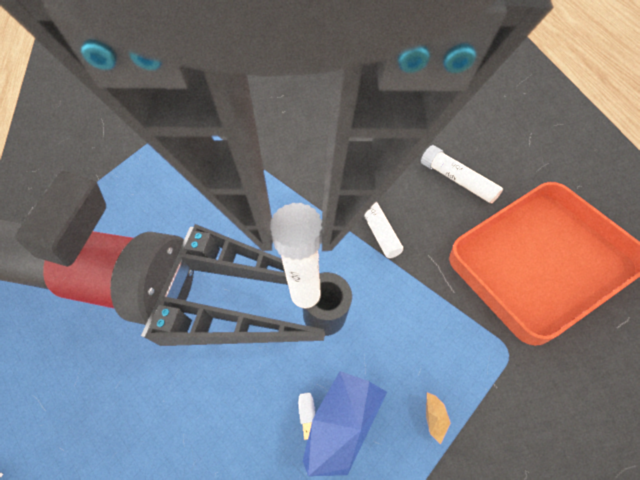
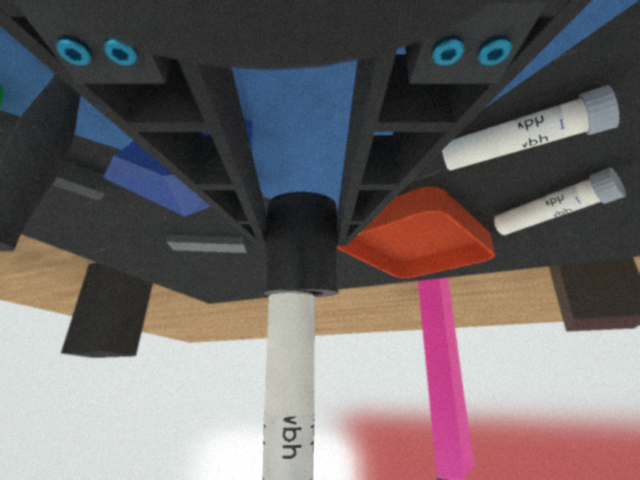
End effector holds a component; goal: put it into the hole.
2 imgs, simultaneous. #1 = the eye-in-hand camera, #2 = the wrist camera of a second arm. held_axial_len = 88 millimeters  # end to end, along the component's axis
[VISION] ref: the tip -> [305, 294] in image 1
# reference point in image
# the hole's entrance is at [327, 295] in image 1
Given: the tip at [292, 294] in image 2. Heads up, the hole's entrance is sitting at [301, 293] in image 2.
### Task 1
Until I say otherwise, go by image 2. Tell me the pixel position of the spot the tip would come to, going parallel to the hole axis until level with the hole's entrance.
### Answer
[292, 289]

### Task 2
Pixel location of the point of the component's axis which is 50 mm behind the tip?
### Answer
[288, 432]

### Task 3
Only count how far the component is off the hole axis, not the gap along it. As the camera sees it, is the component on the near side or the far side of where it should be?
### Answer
the near side

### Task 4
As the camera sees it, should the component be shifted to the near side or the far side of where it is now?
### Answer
the far side

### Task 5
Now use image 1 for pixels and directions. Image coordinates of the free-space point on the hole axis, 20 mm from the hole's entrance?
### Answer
[328, 283]

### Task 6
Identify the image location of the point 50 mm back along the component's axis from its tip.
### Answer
[301, 261]

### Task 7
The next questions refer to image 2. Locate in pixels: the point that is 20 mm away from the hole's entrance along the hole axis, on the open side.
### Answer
[300, 340]

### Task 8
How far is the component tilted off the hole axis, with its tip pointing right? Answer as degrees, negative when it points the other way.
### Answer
0

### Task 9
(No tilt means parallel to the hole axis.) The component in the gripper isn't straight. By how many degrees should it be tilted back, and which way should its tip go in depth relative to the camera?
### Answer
3°, tip toward the camera

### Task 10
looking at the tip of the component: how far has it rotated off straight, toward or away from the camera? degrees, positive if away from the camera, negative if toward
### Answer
+3°

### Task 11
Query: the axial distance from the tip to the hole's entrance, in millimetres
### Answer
1.9 mm

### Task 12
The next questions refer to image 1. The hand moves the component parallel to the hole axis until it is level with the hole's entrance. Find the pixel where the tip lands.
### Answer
[305, 295]

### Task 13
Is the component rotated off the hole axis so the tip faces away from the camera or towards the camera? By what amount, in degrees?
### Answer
0°

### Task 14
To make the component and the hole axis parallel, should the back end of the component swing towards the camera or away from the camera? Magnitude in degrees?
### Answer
0°
